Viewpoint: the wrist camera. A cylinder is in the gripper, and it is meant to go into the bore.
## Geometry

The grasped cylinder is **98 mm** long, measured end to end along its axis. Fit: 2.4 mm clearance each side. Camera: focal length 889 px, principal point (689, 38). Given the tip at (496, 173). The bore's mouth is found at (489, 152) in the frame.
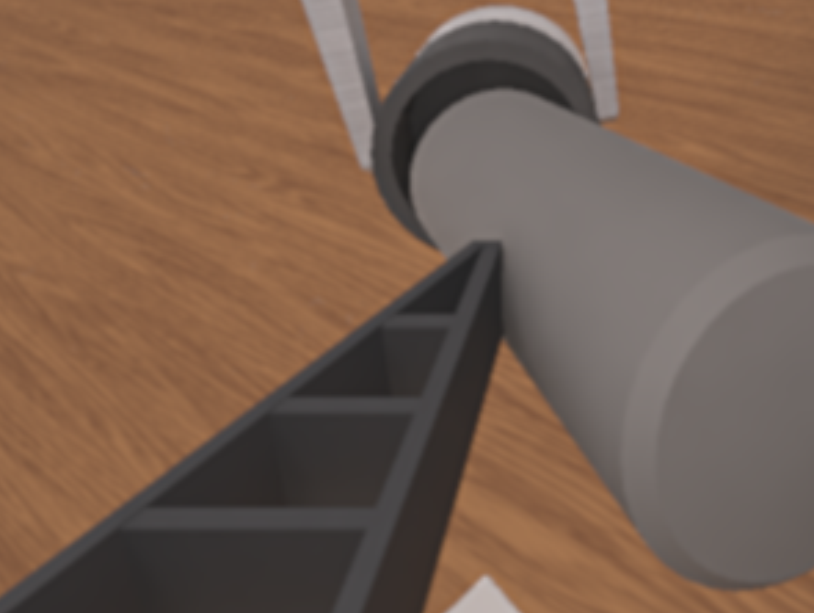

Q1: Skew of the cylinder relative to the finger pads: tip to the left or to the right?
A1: left
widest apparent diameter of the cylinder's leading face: 153 px
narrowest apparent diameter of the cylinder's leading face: 139 px
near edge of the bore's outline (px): (506, 61)

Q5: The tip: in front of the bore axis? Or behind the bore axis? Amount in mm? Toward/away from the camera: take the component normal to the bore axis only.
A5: behind, 1.3 mm
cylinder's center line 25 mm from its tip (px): (538, 207)
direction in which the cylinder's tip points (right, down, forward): [-0.45, -0.08, 0.89]

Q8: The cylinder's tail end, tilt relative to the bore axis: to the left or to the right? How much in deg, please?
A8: right, 16.5 degrees

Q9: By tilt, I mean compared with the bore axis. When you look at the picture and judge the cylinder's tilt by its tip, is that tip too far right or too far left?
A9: The tip is too far left.
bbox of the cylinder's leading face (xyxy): [420, 100, 567, 246]

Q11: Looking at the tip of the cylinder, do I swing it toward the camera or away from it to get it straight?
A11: Toward

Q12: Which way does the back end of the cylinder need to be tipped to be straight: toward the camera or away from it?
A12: The back end needs to be tipped away from the camera.
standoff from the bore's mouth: 8.0 mm
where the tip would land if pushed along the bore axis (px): (498, 160)
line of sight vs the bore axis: 16.3 degrees
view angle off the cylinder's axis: 19.6 degrees
